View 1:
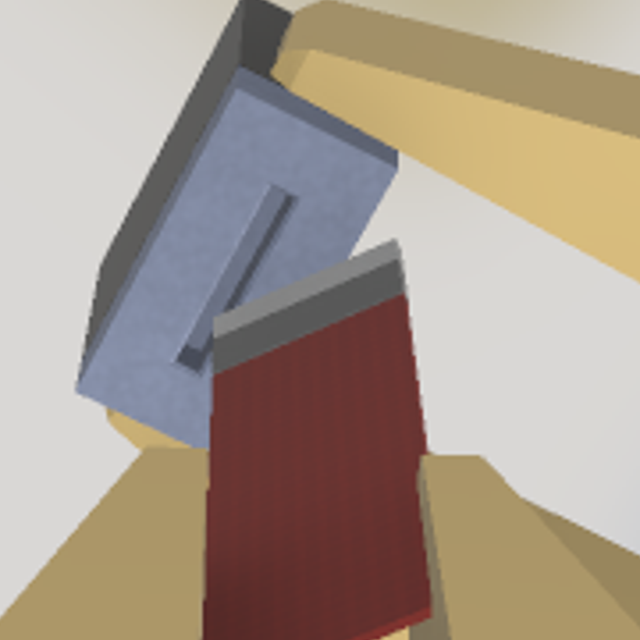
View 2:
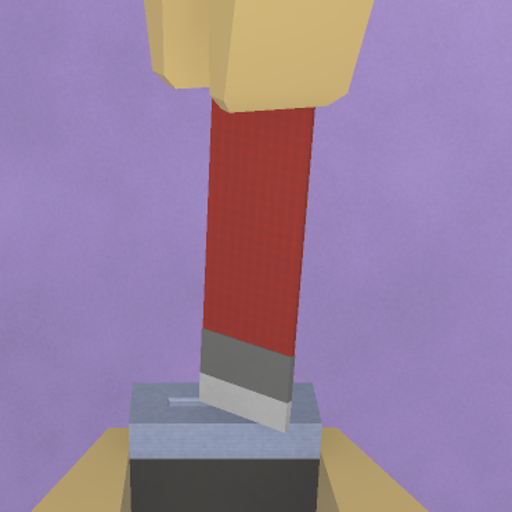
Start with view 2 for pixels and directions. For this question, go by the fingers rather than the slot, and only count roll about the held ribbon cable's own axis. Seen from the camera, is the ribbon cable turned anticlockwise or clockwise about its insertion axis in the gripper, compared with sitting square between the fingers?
Anticlockwise
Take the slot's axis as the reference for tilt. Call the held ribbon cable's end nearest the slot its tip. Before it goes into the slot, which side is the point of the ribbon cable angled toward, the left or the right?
It's angled toward the left.
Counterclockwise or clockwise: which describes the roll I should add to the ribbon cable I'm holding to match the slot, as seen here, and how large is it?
Counterclockwise, 38°.
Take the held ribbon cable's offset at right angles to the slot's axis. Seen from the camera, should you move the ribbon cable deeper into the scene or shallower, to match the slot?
Deeper
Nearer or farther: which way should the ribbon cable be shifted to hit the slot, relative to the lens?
Farther
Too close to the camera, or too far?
Too close.
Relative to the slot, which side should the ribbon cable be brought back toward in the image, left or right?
Left
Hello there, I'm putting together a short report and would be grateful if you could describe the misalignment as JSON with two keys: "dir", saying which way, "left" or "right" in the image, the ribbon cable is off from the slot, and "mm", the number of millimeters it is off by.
{"dir": "right", "mm": 2.4}
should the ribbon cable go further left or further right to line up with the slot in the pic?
further left
